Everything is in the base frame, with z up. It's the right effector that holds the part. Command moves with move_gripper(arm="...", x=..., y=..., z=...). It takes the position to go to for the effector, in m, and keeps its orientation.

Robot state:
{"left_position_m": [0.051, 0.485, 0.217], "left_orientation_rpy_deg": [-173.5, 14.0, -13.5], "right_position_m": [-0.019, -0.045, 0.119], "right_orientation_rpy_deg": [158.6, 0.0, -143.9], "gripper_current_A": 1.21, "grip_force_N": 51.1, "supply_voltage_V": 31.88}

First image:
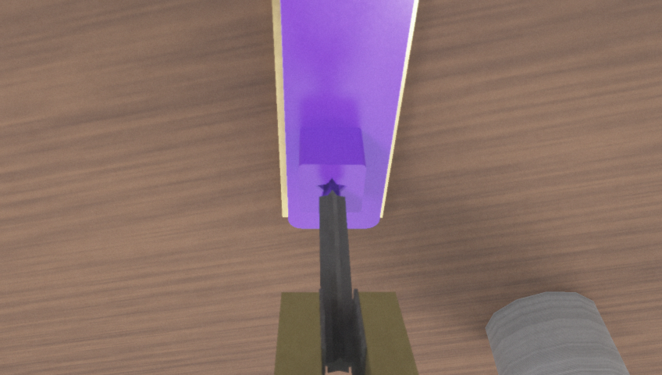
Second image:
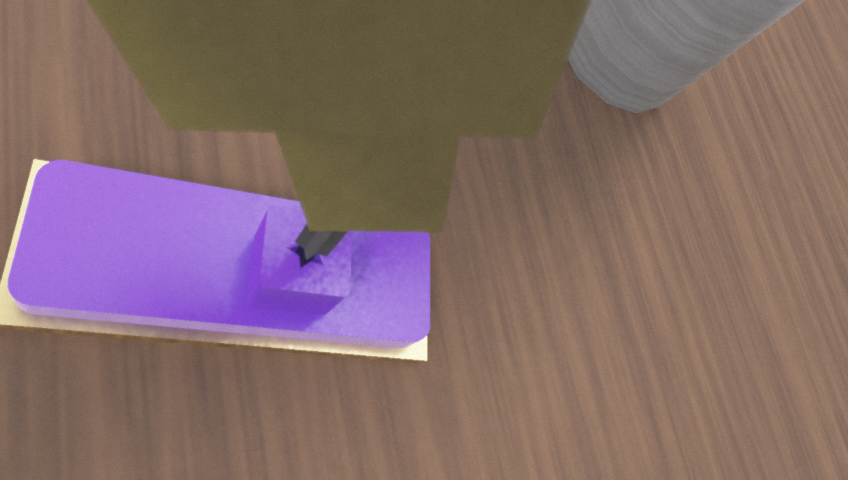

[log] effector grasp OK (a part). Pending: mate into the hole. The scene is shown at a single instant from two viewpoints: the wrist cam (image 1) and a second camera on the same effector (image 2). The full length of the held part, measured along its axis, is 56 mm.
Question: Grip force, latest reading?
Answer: 51.1 N
